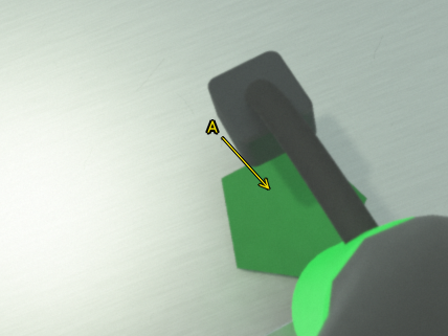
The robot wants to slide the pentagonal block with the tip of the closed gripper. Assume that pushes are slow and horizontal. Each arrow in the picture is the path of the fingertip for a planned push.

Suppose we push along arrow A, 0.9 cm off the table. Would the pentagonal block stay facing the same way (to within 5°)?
Yes.
